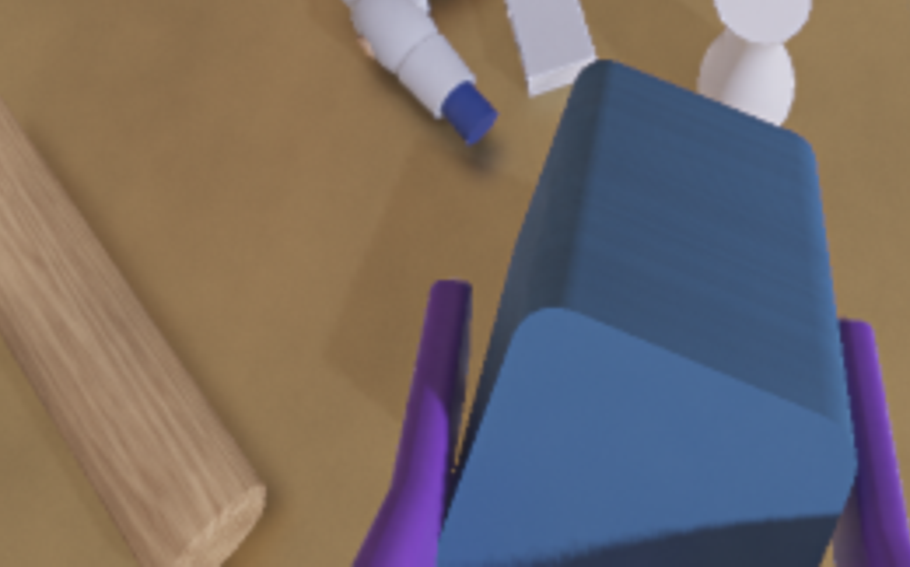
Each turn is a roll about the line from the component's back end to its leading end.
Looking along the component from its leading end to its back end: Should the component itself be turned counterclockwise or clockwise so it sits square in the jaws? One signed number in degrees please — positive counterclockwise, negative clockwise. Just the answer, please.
-15
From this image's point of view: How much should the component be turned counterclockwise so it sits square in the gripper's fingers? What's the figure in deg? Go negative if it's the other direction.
15
